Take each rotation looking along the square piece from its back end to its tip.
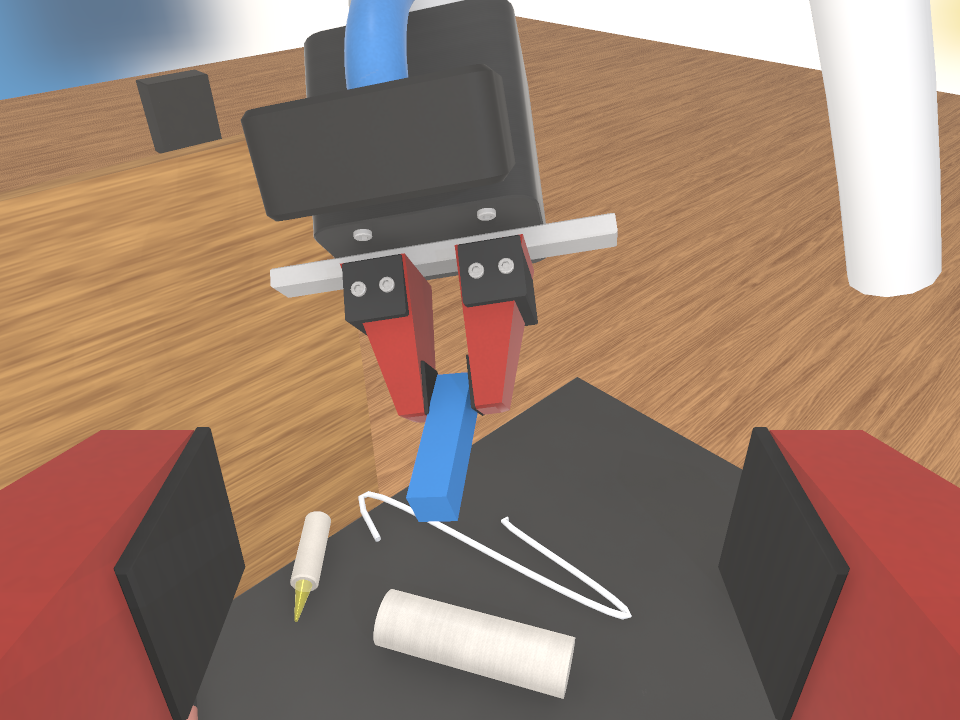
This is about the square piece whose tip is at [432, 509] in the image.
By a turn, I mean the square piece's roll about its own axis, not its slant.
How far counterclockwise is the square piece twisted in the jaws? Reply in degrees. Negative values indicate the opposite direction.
-2
